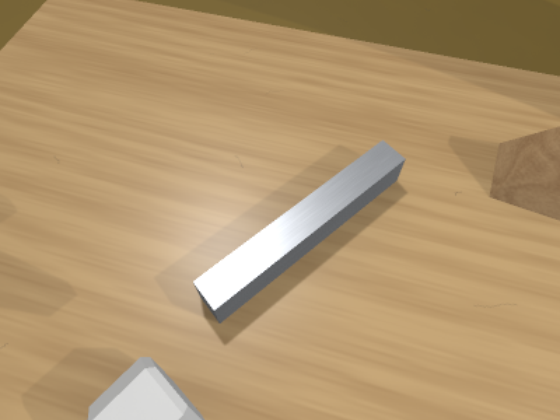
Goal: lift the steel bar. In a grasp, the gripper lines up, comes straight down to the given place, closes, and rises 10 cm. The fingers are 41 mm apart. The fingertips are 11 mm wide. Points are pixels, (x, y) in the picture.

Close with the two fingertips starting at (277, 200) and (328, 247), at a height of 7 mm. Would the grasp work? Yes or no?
Yes
